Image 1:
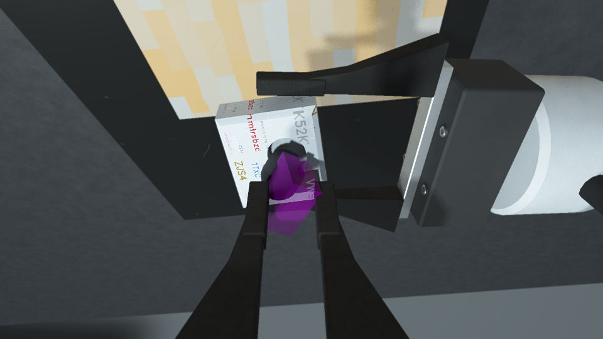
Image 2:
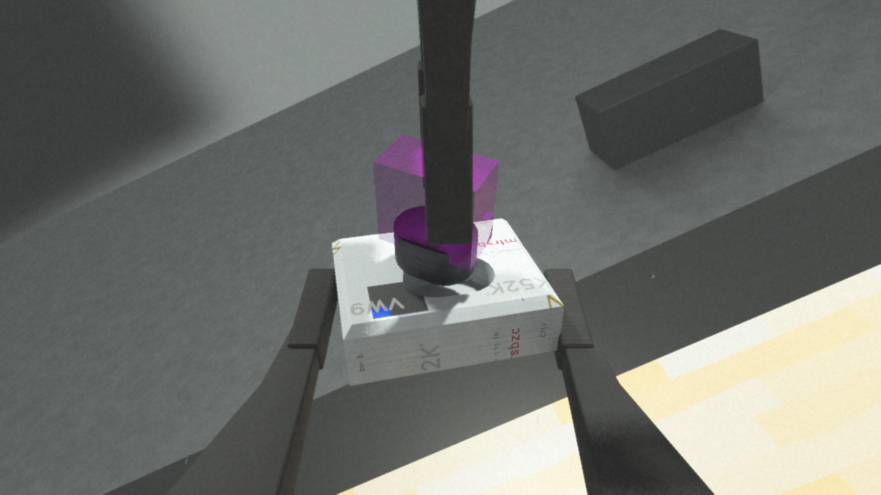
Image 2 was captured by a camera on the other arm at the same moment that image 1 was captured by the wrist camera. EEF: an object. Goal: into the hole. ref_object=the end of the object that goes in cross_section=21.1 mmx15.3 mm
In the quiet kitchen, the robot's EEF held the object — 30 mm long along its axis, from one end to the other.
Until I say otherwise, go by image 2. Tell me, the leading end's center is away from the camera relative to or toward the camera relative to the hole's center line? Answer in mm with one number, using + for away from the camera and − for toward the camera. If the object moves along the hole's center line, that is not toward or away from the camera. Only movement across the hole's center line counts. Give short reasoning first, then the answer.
Image 2: leading end at [435, 261], hole at [448, 275]
Image 1: leading end at [279, 167], hole at [287, 159]
Let g be the gap along the axis, d the offset away from image 2's camera, and s the offset to the right in image 2
s ≈ -3.3 mm
In image 2 it looks 3.5 mm out along the axis: 0.83 g + 0.56 d + 0.01 s = 3.5
In image 1 it looks -3.6 mm across the axis (right is positive): -1.0 d + 0.03 s = -3.6
Solving: g = 1.9 mm, d = 3.5 mm
Answer: +3.5
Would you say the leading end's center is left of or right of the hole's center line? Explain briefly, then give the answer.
Leading end at [435, 261], hole at [448, 275]
Gap along the axis ≈ 1.9 mm
Pushed straight in, it lands at [435, 268]
Its miss has a component of 13.1 px left
Scale that way ≈ 3.94 px/mm
Offset = 13.1 / 3.94 = 3.3 mm
Answer: left
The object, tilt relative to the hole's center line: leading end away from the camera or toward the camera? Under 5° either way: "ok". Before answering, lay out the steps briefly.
Leading end at [435, 261]
10 mm back along its center line: [435, 232]
If it were straight, that would be at [434, 227]
The difference has a component of 3.8 px toward the camera
At about 2.0 px/mm, that's 3.8 / 2.0 = 1.9 mm
Its rear end leans asin(1.9 / 10) = 11° that way, so its leading end points away from the camera
Answer: away
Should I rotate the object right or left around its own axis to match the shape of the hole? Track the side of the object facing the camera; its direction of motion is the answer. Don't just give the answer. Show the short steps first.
Across its leading end, its midline runs from [401, 250] to [470, 274]
Matched to the hole, that would run from [396, 267] to [472, 256]
So it's rolled about 39° left
Answer: right
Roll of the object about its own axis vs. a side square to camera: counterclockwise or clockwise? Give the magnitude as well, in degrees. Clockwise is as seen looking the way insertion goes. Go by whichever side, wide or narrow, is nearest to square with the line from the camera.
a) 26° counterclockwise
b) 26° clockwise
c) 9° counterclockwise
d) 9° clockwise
b
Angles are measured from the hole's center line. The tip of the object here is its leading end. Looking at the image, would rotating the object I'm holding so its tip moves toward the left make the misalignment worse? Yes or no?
Yes
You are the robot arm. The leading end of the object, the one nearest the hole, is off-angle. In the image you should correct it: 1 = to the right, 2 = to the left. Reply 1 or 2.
1
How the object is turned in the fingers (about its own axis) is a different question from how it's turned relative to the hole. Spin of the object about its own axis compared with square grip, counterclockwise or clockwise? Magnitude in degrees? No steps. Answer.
clockwise, 29°
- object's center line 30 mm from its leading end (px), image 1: [292, 210]
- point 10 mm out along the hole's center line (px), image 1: [287, 172]
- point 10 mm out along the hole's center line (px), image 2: [448, 241]
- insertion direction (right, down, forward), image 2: [0.02, 0.86, 0.52]
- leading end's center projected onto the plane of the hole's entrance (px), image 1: [279, 165]
